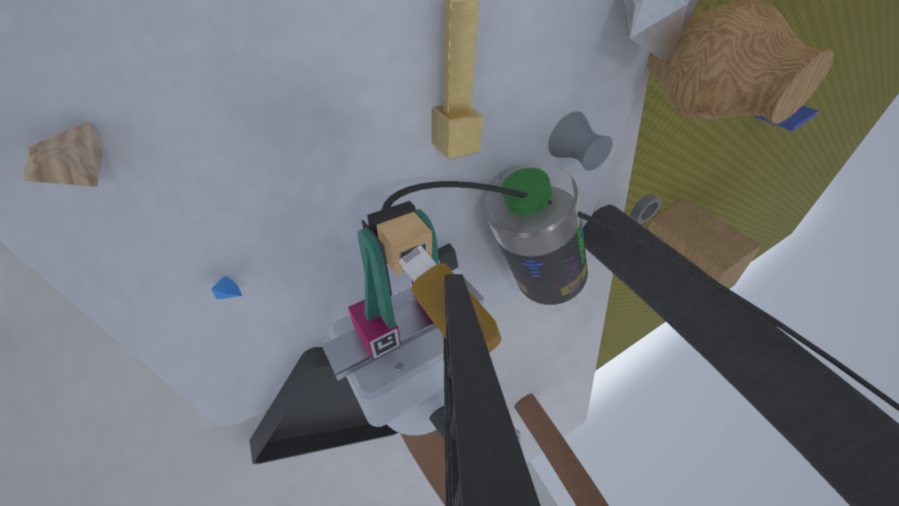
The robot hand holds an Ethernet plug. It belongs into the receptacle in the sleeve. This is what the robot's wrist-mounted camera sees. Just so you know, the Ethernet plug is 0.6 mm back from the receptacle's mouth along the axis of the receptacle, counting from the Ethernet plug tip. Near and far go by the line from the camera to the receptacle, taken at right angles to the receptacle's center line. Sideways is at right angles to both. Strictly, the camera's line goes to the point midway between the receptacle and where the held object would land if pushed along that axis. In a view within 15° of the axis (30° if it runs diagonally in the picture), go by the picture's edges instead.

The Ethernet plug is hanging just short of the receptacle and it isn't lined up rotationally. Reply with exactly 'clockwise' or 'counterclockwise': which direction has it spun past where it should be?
counterclockwise
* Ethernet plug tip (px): (411, 256)
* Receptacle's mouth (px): (413, 254)
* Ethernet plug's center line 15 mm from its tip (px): (429, 278)
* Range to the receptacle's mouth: 15.9 cm
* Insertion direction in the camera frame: [-0.54, -0.61, 0.58]
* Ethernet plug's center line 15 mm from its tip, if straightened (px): (429, 278)
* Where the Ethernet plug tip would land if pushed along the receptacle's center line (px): (410, 255)
